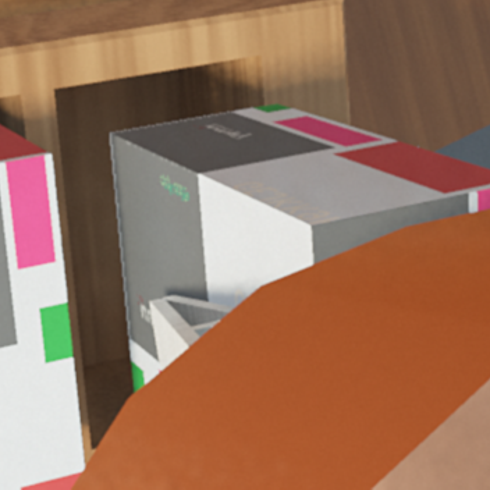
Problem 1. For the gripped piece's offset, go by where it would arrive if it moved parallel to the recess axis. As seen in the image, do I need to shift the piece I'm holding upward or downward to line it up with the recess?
upward

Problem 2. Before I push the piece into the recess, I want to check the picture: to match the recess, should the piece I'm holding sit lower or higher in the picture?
higher
